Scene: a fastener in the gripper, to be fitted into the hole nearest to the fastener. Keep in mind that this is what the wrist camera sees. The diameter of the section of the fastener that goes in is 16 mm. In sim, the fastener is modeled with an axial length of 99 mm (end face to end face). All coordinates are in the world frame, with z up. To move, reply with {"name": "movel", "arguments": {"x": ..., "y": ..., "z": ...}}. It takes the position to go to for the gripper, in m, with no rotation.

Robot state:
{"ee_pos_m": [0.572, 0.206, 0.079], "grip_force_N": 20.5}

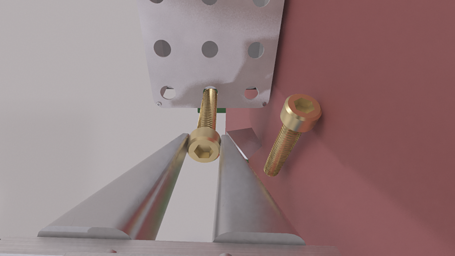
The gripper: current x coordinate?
0.572
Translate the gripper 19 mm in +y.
{"name": "movel", "arguments": {"x": 0.572, "y": 0.225, "z": 0.079}}
